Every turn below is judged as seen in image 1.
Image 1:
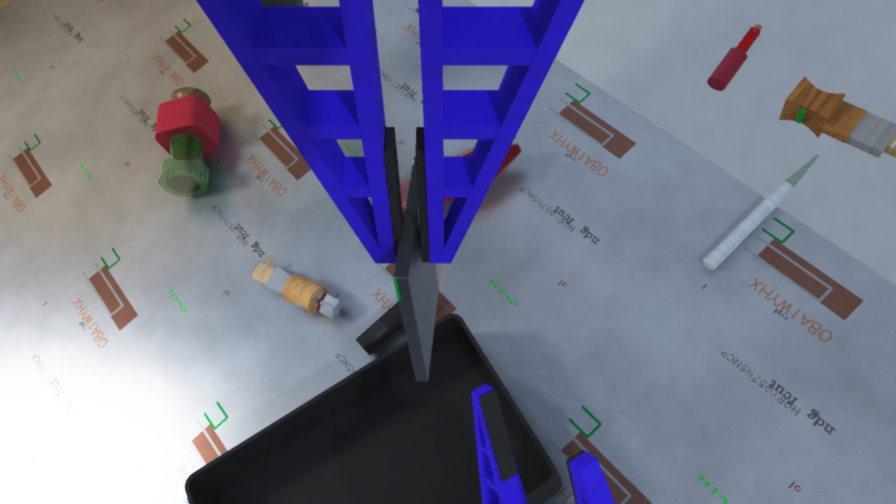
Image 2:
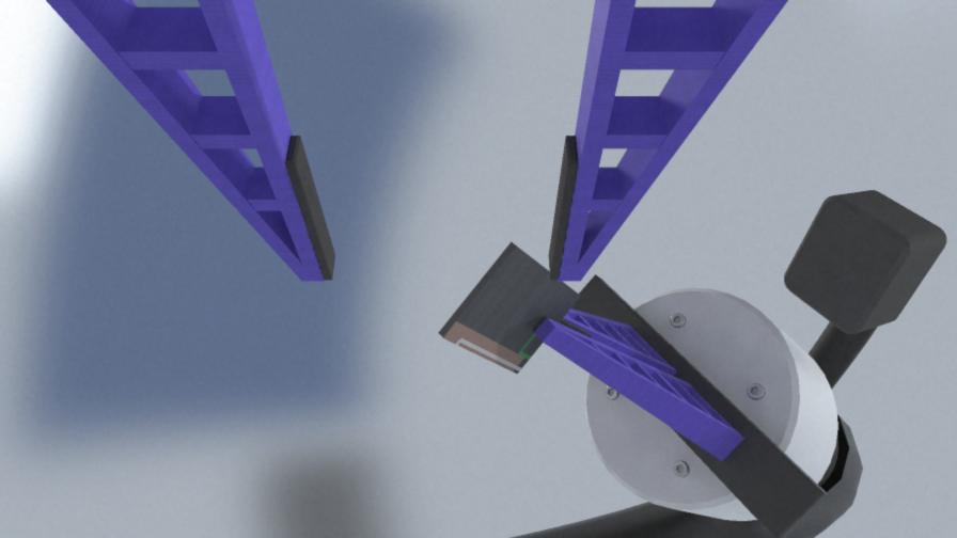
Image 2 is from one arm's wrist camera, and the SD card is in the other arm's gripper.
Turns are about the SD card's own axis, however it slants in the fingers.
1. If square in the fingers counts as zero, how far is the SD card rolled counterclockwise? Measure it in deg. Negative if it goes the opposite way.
-5

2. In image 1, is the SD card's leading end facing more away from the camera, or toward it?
Away

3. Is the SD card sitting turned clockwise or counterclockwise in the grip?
Clockwise
